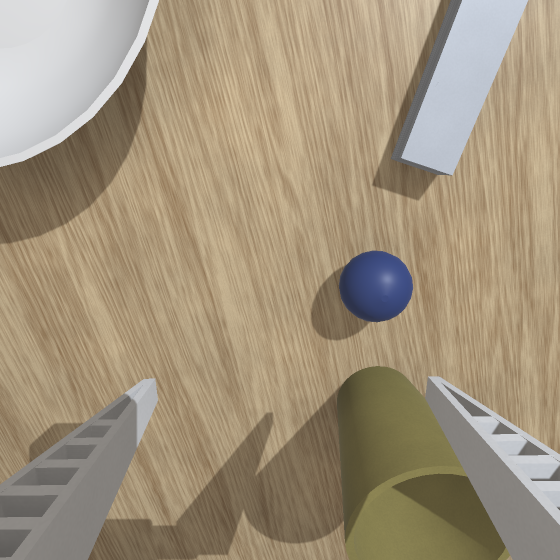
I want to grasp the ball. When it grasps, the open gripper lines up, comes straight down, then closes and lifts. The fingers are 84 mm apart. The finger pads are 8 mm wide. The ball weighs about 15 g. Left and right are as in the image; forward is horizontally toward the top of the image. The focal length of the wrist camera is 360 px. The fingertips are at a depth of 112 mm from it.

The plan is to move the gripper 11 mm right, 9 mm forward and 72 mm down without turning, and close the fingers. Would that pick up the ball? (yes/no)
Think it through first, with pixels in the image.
Open fingertips: (223, 288) and (392, 287)
Their height above the table: 22 mm
Way in: a finger hits the ball at (400, 295).
Answer: no

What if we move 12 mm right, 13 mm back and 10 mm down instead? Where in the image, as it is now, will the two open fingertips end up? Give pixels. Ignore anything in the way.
(203, 404) and (444, 402)

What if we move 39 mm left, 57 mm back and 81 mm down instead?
(144, 392) and (291, 391)
